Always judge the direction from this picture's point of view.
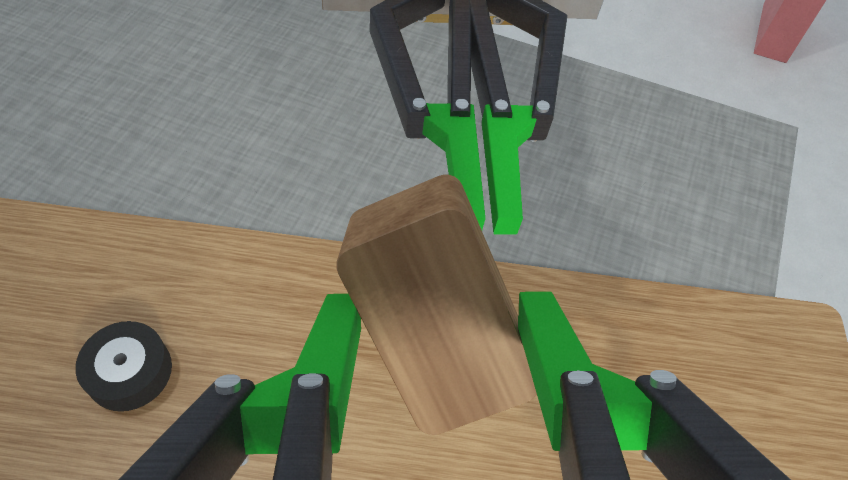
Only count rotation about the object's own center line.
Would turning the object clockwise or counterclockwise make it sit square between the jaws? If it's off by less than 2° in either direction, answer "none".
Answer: clockwise

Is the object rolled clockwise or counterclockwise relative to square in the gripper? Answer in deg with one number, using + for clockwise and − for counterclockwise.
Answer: -22.8
